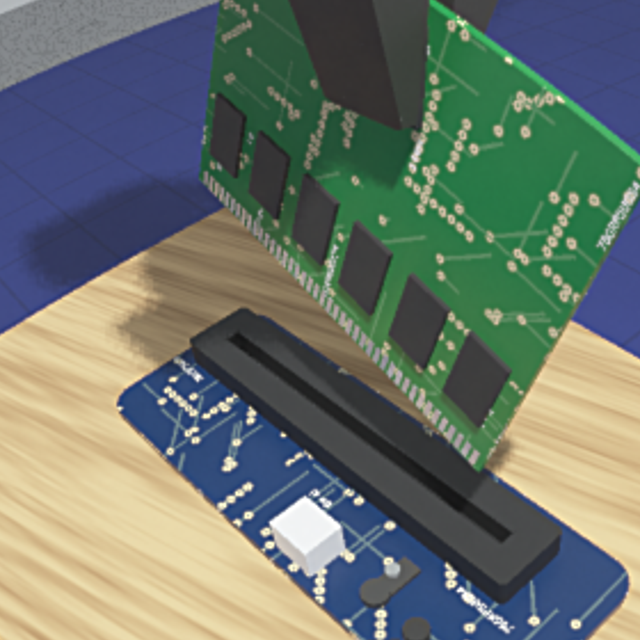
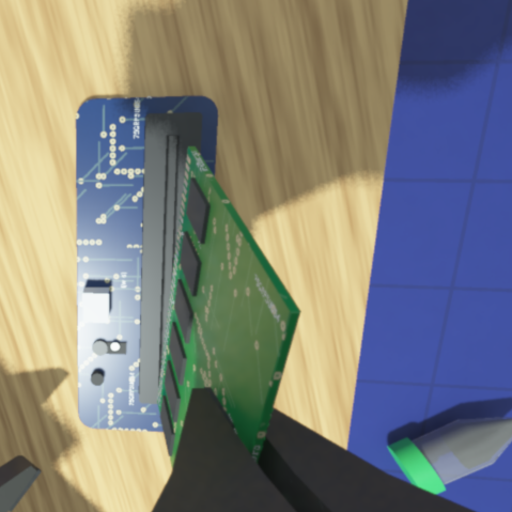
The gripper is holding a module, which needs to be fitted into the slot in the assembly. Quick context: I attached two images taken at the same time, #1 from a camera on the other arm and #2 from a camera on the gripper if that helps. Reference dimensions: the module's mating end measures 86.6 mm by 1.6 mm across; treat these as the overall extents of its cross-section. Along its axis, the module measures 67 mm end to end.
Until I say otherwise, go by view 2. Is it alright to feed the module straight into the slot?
No. Tilt the module's rear end 19 deg towards the camera, pivoting on its leading end. Move the module 0.8 mm right and 1.5 mm away from the camera. Then slide it straight in.
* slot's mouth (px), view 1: (351, 422)
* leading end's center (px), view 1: (326, 306)
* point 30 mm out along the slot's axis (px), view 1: (335, 312)
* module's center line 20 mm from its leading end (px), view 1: (346, 230)
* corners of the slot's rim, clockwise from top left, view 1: (227, 338), (238, 331), (511, 530), (499, 541)
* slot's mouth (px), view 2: (168, 268)
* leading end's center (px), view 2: (172, 292)
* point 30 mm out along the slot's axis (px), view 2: (176, 294)
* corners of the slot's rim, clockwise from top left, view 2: (167, 136), (178, 136), (169, 386), (159, 385)
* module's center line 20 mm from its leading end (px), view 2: (187, 337)
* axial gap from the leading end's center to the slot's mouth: 31.6 mm
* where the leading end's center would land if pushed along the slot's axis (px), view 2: (164, 265)
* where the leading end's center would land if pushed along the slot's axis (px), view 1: (343, 422)

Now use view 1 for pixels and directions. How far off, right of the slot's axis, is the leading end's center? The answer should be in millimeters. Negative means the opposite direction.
-1.7

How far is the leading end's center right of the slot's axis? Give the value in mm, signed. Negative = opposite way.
-1.7

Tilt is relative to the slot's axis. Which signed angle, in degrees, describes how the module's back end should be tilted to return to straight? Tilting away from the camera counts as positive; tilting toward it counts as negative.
+11°

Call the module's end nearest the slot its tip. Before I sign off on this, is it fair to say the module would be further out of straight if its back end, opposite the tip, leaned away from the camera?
No
